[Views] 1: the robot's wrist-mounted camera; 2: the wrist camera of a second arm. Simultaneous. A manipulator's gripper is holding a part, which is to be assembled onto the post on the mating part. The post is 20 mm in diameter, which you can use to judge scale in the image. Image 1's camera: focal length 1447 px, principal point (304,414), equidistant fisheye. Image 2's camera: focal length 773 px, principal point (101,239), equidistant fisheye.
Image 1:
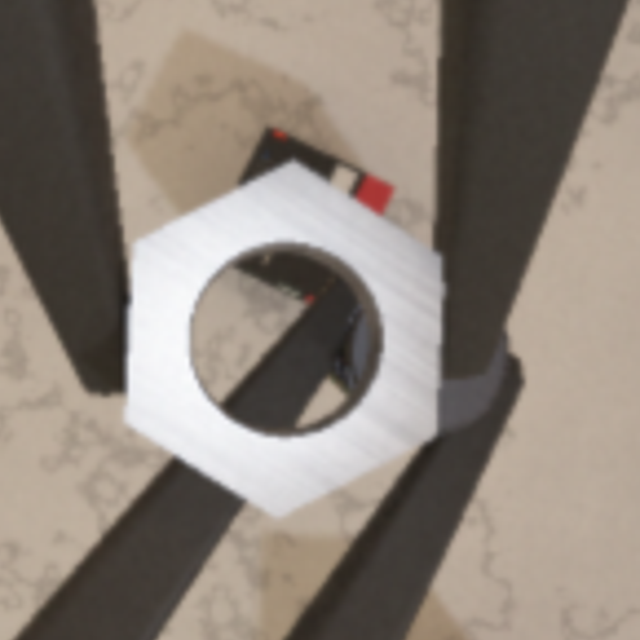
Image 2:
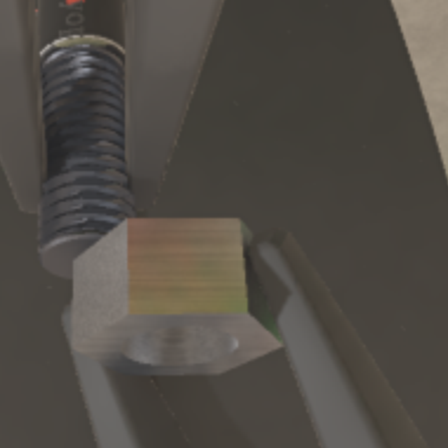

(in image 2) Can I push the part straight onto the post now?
No. Swing the part's back end 2.0° to the right, pivoting on its leading end. Move the part 16.1 mm to the left and 7.3 mm further from the camera. Then push it straight on.
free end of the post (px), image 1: (429,353)
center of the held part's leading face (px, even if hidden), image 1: (280,340)
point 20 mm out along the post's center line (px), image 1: (448,354)
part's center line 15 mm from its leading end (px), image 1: (285,339)
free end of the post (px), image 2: (88,260)
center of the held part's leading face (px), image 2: (175,259)
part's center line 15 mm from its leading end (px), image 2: (178,336)
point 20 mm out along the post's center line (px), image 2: (92,357)
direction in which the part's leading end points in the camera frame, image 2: [0.00, -0.89, 0.46]
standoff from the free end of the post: 4.6 mm
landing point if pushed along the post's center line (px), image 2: (173,237)
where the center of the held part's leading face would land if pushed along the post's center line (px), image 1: (280,340)
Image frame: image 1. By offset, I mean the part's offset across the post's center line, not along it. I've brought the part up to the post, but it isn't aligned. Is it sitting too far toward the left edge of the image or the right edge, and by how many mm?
The left edge, 17.6 mm
